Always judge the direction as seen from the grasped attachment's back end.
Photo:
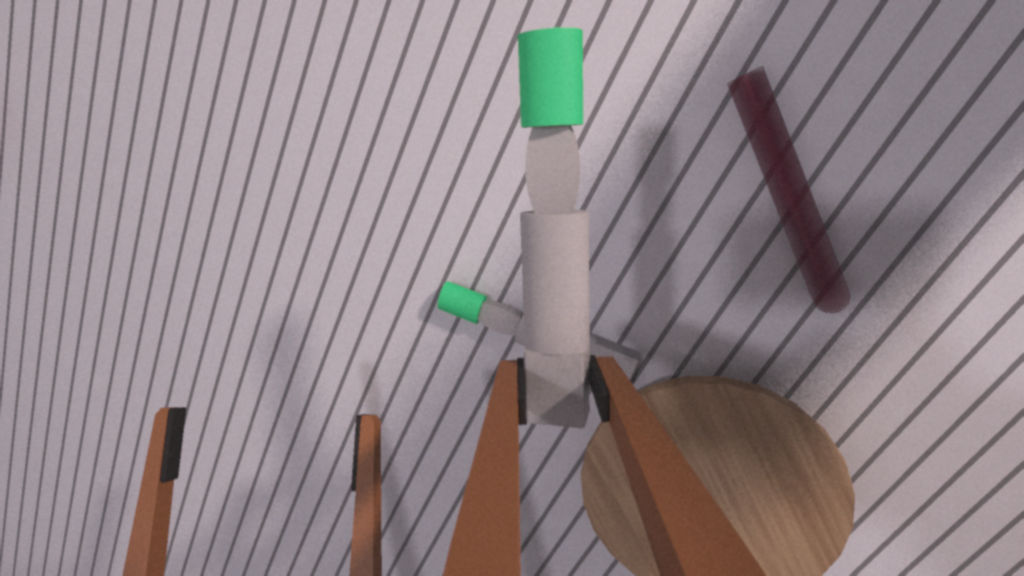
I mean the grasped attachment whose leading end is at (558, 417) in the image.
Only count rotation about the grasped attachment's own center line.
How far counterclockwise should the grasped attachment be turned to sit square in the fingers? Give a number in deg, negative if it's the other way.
16
